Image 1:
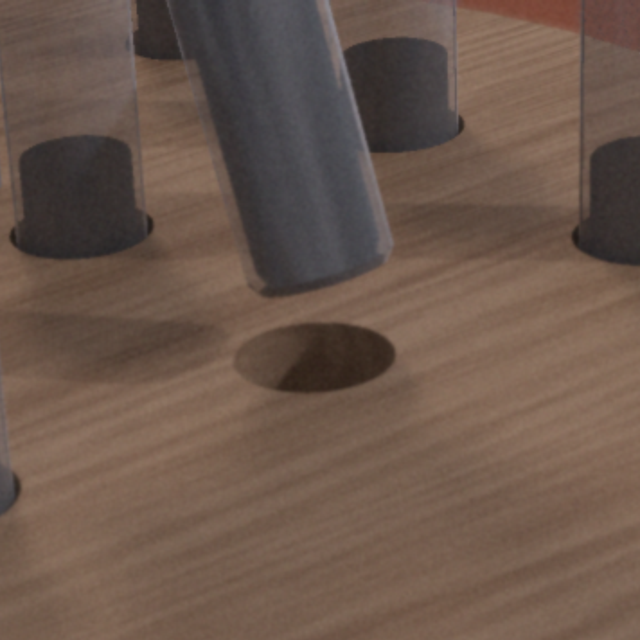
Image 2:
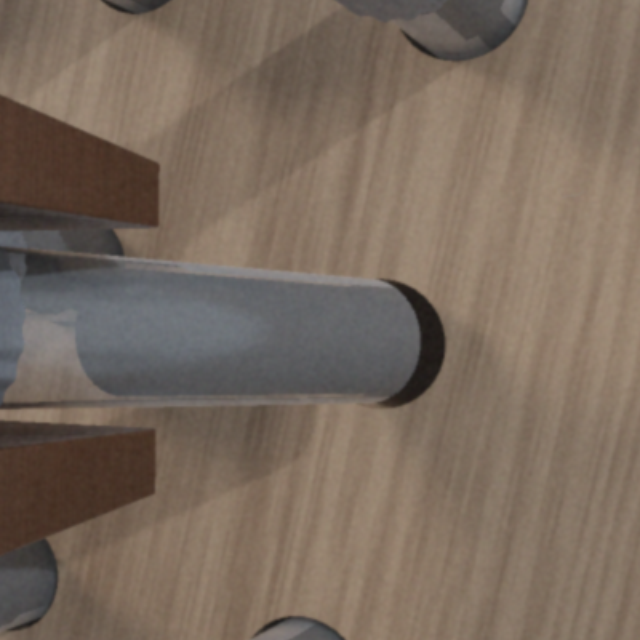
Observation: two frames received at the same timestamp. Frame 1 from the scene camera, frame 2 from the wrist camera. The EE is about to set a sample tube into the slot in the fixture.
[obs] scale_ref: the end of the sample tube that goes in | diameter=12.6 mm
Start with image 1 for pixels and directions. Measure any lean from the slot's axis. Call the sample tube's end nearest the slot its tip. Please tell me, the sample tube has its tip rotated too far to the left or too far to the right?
Too far to the right.
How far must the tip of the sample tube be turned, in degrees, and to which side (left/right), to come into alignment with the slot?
13 degrees, left
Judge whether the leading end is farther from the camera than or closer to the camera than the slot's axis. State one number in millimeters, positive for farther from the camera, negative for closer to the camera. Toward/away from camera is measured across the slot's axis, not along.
-0.5
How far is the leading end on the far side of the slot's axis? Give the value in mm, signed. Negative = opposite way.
-0.5
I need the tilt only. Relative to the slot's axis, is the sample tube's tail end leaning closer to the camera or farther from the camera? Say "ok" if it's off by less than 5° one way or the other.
Farther
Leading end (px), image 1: (323, 275)
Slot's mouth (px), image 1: (314, 356)
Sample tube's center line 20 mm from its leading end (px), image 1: (259, 44)
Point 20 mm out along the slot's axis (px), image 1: (304, 137)
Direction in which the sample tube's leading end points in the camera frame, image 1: [0.29, 0.91, 0.28]
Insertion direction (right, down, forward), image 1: [0.09, 0.85, 0.52]
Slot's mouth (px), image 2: (379, 343)
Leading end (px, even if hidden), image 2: (370, 341)
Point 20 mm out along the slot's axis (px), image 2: (324, 344)
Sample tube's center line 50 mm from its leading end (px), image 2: (12, 328)
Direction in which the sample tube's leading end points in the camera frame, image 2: [0.72, 0.05, 0.69]
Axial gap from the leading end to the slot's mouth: 7.8 mm
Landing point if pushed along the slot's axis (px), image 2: (389, 340)
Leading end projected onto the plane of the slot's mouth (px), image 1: (326, 358)
